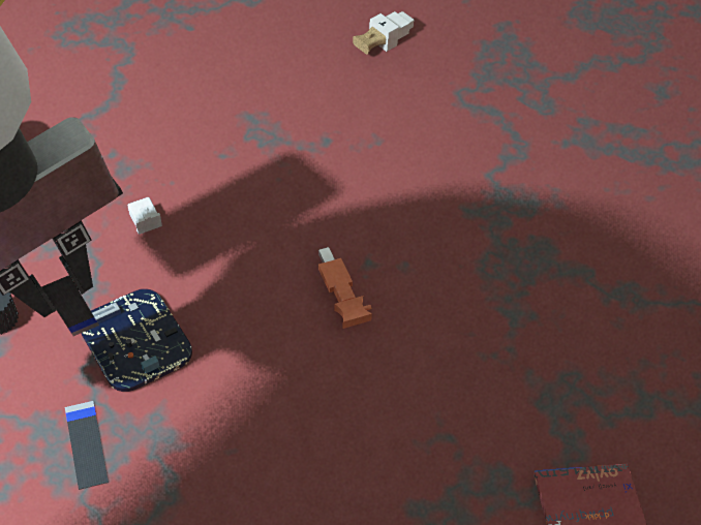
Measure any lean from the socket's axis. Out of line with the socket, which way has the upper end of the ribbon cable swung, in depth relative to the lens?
Toward the lens

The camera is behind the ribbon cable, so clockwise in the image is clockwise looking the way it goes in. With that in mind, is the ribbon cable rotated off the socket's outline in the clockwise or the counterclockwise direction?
It's rotated off in the clockwise direction.

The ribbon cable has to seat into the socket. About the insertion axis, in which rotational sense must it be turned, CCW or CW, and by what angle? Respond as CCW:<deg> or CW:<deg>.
CCW:8

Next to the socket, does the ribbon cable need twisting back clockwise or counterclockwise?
counterclockwise

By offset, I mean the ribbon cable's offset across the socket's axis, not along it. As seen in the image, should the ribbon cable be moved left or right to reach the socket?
Right

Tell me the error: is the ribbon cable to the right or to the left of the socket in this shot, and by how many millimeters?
To the left, 12.0 millimeters

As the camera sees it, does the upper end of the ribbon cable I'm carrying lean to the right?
No

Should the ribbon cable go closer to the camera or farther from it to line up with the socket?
Farther

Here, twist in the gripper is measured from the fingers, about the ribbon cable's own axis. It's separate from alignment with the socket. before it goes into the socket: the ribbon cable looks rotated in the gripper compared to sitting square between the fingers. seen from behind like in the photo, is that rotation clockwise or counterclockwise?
clockwise

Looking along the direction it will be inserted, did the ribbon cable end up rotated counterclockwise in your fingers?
No
